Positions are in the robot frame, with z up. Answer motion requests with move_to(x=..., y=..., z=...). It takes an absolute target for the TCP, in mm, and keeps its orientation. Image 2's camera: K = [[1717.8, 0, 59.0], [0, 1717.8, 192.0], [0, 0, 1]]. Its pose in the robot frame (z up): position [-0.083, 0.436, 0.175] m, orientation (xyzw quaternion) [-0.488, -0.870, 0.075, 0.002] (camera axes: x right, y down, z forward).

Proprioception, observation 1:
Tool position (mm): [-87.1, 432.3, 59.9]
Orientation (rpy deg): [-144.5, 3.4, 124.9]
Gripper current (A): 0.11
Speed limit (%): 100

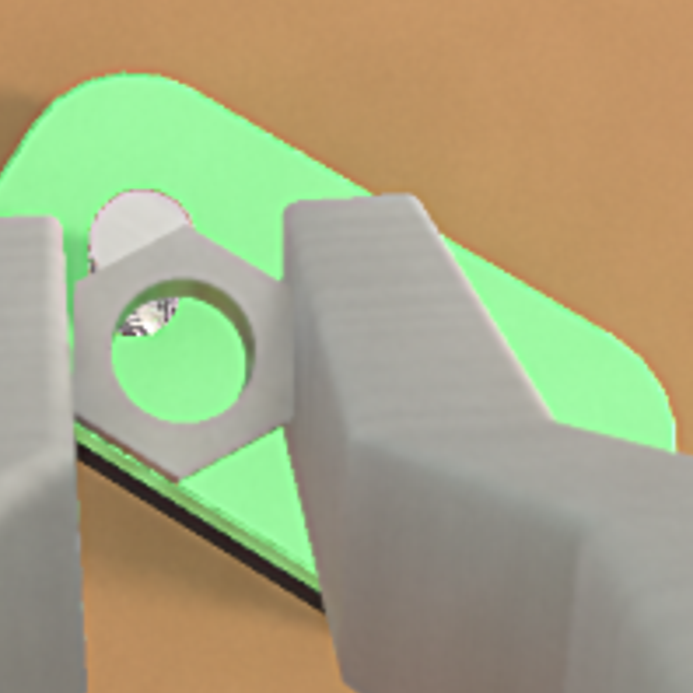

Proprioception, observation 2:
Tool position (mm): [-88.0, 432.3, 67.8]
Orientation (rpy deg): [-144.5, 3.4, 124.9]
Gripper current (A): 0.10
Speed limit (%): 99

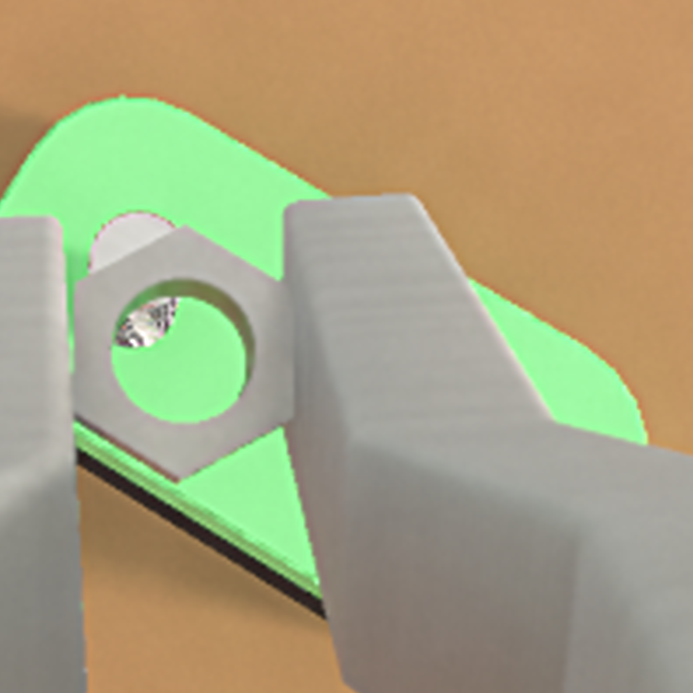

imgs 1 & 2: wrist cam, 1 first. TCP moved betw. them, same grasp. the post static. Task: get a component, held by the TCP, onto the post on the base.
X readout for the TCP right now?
-88.0
